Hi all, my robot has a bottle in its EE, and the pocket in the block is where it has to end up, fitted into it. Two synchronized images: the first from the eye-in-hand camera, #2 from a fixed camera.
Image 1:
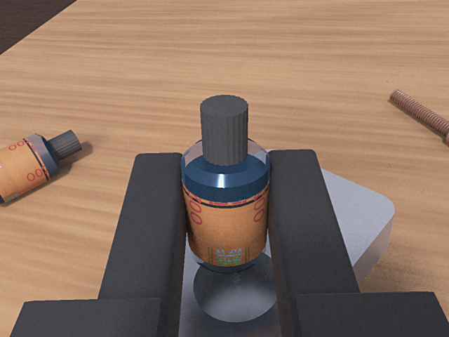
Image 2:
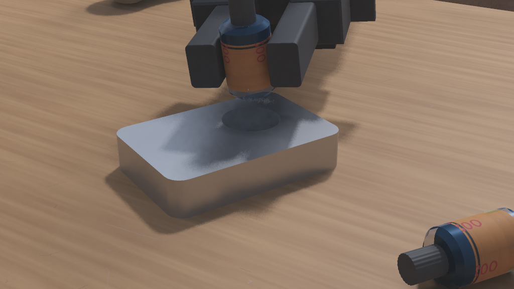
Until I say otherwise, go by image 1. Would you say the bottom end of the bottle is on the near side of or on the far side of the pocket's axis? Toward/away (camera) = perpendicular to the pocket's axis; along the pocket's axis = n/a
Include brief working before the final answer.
Image 1: lower end at (227, 248), pocket at (237, 281)
Image 2: lower end at (252, 90), pocket at (251, 118)
Let g be the gap along the axis, d the offset away from image 1's camera, and s the offset to the right in image 1
s ≈ -1.0 mm
In image 1 it looks 8.8 mm out along the axis: 0.58 g + 0.81 d + 0.01 s = 8.8
In image 2 it looks 11.8 mm out along the axis: 0.91 g - 0.41 d + 0.05 s = 11.8
Solving: g = 13.6 mm, d = 1.2 mm
Answer: far side
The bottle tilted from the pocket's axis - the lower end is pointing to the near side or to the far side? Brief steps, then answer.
Lower end at (227, 248)
30 mm back along its center line: (225, 155)
If it were straight, that would be at (212, 163)
The difference has a component of 6.3 px to the far side
At about 2.79 px/mm, that's 6.3 / 2.79 = 2.3 mm
Its tail end leans asin(2.3 / 30) = 4° that way, so its lower end points to the near side
Answer: near side
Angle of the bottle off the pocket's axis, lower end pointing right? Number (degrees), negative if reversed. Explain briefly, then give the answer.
Lower end at (227, 248)
30 mm back along its center line: (225, 155)
If it were straight, that would be at (212, 163)
The difference has a component of 13.9 px right
At about 4.43 px/mm, that's 13.9 / 4.43 = 3.1 mm
Its tail end leans asin(3.1 / 30) = 6° that way, so its lower end points left
Answer: -6
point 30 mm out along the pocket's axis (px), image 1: (224, 208)
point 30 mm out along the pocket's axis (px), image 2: (250, 52)
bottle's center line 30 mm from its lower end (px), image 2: (243, 23)
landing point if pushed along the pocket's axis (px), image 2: (253, 120)
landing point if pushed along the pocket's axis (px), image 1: (232, 278)
